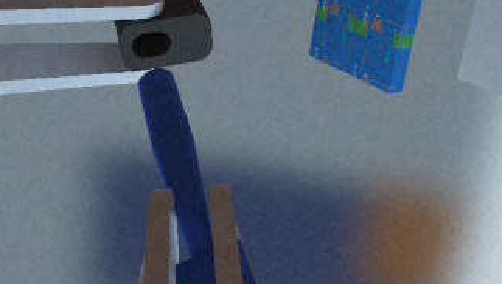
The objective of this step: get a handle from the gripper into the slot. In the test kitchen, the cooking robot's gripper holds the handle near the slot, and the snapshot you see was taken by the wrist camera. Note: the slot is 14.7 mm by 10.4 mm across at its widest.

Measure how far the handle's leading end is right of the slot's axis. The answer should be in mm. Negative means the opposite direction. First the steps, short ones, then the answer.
Leading end at (154, 75), slot at (151, 44)
Gap along the axis ≈ 20.8 mm
Pushed straight in, it lands at (145, 45)
Its miss has a component of 5.7 px left
Scale that way ≈ 2.73 px/mm
Offset = 5.7 / 2.73 = 2.1 mm
=> -2.1
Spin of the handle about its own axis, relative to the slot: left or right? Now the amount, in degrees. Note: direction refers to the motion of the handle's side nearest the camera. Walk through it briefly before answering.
Across its leading end, its midline runs from (143, 79) to (164, 71)
Matched to the slot, that would run from (143, 77) to (164, 73)
So it's rolled about 14° left
=> left, 14 degrees
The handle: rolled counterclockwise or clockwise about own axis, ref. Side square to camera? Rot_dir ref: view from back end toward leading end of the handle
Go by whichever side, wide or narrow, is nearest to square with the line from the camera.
counterclockwise
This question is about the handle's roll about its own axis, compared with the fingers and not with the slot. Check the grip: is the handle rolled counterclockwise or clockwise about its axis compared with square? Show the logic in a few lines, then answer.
Across its leading end, its midline runs from (143, 79) to (164, 71)
Square in the fingers, that would run from (143, 77) to (164, 73)
So it's rolled about 14° counterclockwise
=> counterclockwise
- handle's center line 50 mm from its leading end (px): (180, 173)
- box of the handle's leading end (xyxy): [143, 67, 164, 82]
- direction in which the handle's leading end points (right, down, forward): [-0.21, -0.52, 0.83]
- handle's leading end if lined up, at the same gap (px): (160, 75)
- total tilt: 0 degrees
